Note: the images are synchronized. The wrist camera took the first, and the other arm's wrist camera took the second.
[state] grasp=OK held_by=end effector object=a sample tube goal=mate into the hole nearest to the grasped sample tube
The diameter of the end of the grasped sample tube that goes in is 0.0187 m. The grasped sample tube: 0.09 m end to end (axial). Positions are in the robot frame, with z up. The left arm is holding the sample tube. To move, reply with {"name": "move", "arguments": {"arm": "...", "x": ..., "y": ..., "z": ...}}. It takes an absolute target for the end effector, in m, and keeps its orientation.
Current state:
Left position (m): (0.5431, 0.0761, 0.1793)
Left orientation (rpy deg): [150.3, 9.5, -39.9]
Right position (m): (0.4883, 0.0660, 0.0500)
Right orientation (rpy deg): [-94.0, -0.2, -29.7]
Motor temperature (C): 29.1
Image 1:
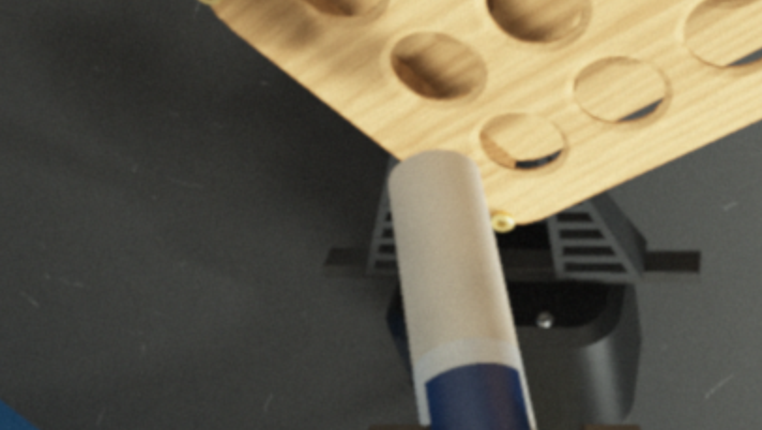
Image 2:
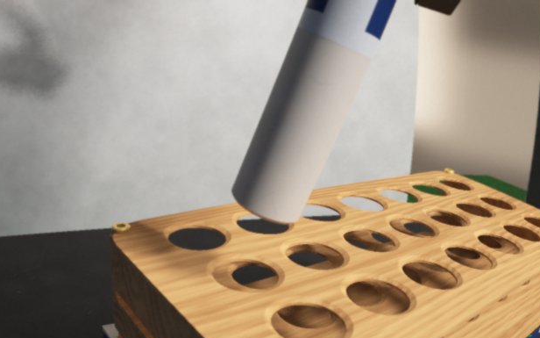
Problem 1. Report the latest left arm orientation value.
[150.3, 9.5, -39.9]
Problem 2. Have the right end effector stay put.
{"name": "move", "arguments": {"arm": "right", "x": 0.4883, "y": 0.0660, "z": 0.0500}}
